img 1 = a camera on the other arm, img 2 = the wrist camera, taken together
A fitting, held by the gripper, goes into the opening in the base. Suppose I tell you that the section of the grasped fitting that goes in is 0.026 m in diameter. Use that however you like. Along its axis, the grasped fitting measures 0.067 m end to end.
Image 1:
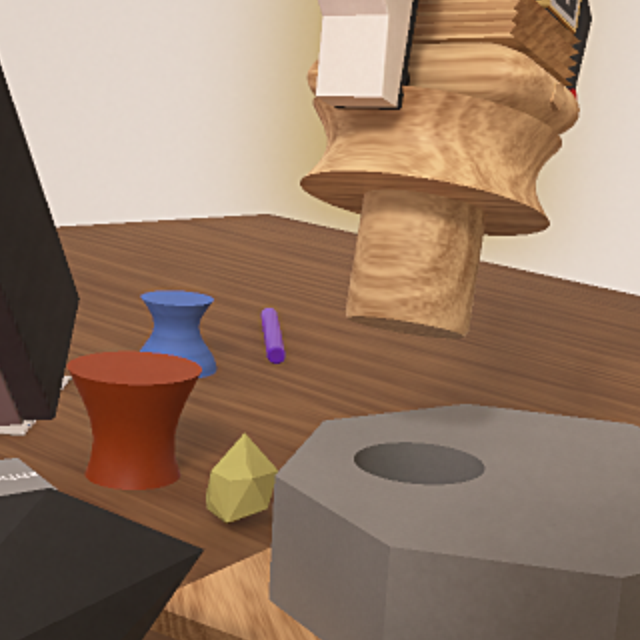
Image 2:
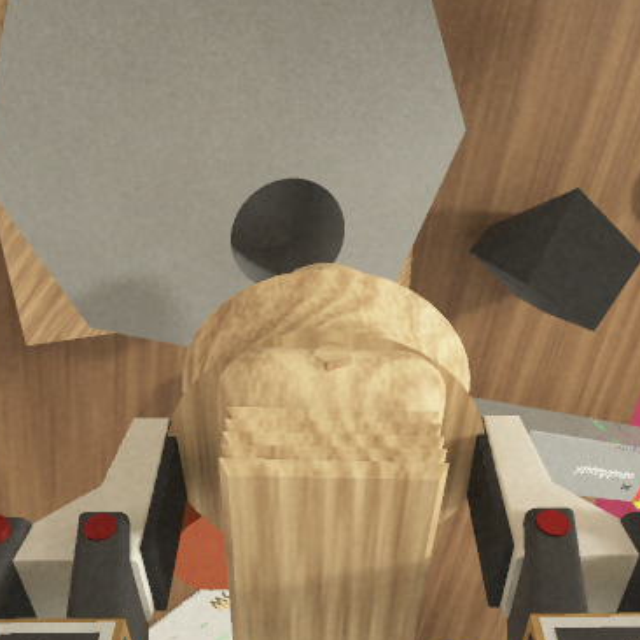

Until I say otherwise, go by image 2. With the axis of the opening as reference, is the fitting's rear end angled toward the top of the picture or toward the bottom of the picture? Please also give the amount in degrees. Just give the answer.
Down, 5°
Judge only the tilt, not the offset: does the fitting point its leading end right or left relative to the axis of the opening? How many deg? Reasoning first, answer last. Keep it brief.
Leading end at [326, 314]
50 mm back along its center line: [327, 490]
If it were straight, that would be at [424, 457]
The difference has a component of 92.9 px left
At about 5.97 px/mm, that's 92.9 / 5.97 = 15.6 mm
Its rear end leans asin(15.6 / 50) = 18° that way, so its leading end points right
=> Right, 18°
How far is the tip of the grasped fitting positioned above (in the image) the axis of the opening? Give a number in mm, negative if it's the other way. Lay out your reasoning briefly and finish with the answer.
Leading end at [326, 314], opening at [289, 236]
Gap along the axis ≈ 28.2 mm
Pushed straight in, it lands at [289, 260]
Its miss has a component of 23.5 px toward the bottom of the picture
Scale that way ≈ 3.9 px/mm
Offset = 23.5 / 3.9 = 6.0 mm
=> -6.0
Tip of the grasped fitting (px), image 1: [406, 327]
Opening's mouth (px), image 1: [419, 462]
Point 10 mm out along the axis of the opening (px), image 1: [423, 417]
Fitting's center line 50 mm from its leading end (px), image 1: [442, 93]
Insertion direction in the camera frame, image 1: [-0.09, 0.96, 0.28]
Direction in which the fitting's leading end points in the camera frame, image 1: [-0.15, 0.99, -0.04]
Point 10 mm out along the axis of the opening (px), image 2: [301, 253]
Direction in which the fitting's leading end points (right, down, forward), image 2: [-0.01, -0.63, 0.77]
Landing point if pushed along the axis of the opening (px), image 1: [396, 456]
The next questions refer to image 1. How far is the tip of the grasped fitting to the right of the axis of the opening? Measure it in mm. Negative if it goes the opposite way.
-5.1
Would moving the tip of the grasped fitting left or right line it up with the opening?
Right
